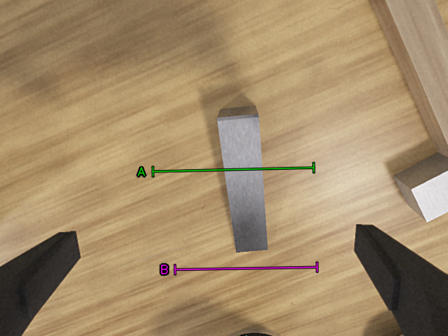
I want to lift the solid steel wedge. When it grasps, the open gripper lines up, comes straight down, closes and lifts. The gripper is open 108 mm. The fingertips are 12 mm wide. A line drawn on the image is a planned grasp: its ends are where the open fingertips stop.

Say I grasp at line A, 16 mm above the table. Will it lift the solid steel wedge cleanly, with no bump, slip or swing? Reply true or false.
true
